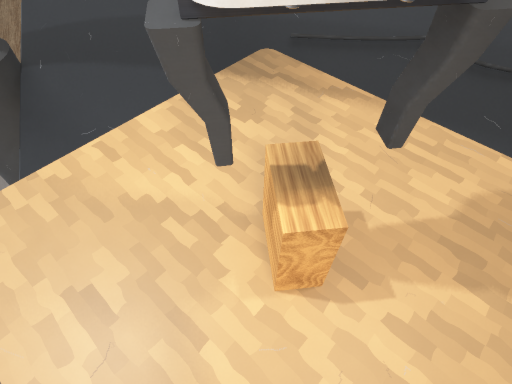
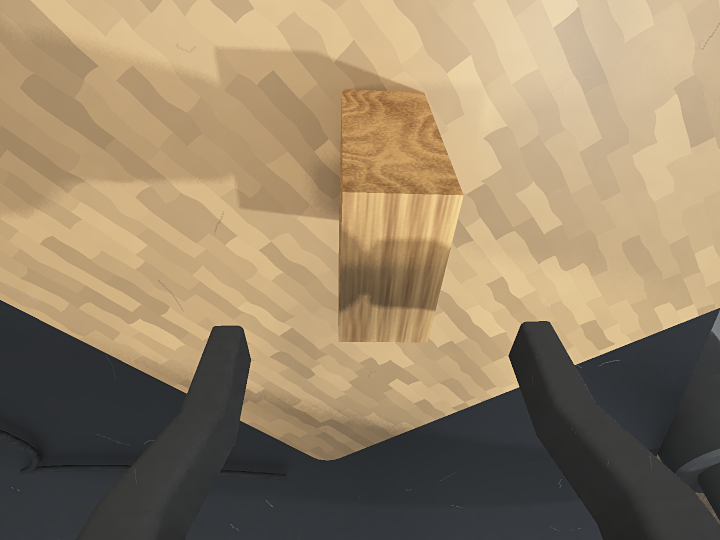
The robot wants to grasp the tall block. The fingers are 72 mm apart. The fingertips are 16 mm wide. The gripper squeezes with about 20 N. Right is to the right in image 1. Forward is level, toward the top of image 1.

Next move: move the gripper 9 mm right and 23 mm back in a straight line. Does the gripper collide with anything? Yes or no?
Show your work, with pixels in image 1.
Path of the gripper's tip: [308, 144] to [335, 182]
Height above the table: 80 mm to 80 mm
Nothing is in the way.
Answer: No
